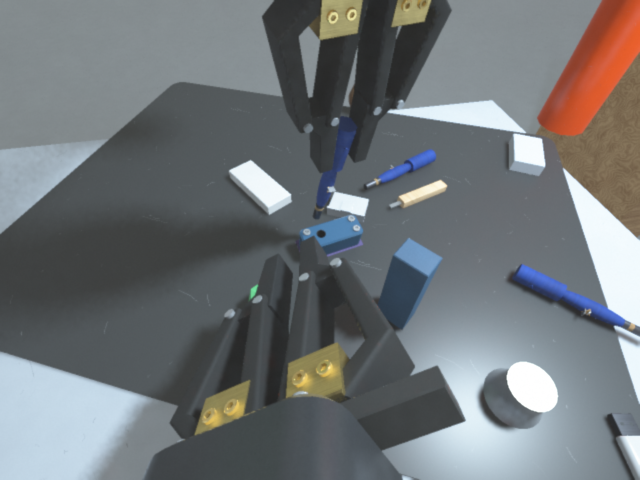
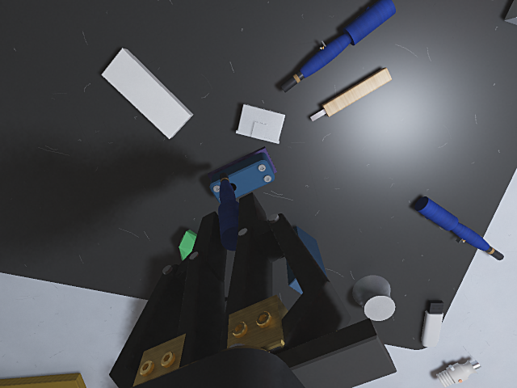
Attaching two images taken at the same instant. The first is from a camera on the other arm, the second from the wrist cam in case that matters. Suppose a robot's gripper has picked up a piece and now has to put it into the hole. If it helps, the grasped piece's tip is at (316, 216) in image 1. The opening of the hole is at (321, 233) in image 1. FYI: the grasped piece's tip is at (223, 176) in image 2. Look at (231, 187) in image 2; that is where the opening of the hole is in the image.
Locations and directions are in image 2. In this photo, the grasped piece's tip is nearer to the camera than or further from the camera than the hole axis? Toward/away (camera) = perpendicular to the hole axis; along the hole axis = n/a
nearer
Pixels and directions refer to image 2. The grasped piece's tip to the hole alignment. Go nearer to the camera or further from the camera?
further
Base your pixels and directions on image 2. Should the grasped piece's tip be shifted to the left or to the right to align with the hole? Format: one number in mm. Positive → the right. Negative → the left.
6.9
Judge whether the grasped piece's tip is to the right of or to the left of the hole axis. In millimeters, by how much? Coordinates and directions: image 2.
6.9 mm left
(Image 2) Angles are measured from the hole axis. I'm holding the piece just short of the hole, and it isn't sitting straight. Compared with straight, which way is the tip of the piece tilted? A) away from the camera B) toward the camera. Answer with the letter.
A
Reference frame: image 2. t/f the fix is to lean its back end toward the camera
false
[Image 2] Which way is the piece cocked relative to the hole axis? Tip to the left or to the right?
left
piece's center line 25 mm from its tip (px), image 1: (322, 196)
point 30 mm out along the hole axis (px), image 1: (324, 211)
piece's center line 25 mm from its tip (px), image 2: (226, 189)
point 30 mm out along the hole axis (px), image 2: (229, 206)
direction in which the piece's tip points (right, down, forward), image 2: [-0.16, -0.40, 0.90]
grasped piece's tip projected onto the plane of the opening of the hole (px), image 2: (224, 173)
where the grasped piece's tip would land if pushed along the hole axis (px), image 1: (315, 220)
